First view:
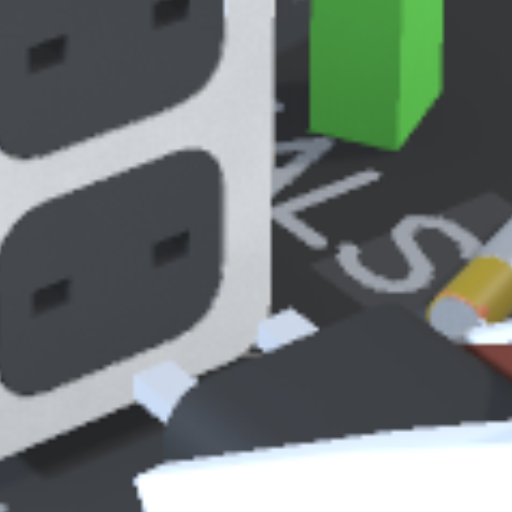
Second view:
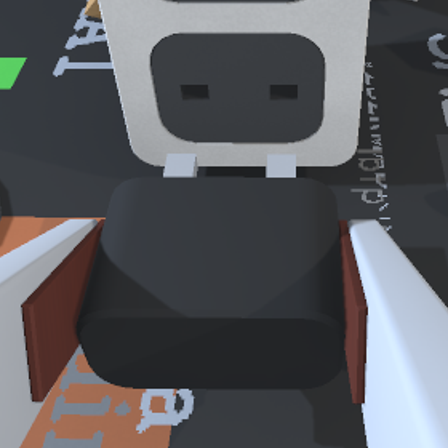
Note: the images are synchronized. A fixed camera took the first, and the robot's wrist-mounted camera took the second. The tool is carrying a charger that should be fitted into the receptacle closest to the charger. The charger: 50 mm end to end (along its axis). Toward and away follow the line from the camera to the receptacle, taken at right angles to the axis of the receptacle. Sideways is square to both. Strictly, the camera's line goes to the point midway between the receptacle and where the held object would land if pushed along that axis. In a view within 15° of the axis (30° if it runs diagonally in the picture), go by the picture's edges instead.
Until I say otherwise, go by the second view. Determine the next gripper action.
It's lined up and straight, so push it straight in.
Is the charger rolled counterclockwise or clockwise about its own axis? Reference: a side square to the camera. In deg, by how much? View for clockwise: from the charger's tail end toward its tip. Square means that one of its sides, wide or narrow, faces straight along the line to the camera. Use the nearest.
8 deg counterclockwise
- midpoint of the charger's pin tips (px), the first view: (211, 351)
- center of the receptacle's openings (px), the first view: (112, 273)
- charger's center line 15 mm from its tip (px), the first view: (276, 401)
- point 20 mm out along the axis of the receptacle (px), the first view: (192, 335)
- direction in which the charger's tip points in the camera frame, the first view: [-0.56, -0.33, 0.76]
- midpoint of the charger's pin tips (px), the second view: (232, 159)
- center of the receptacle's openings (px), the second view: (239, 92)
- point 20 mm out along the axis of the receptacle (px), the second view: (233, 145)
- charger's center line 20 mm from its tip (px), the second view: (225, 225)
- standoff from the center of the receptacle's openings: 25 mm
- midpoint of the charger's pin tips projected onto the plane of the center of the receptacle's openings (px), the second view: (239, 92)
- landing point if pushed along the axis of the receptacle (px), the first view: (112, 272)
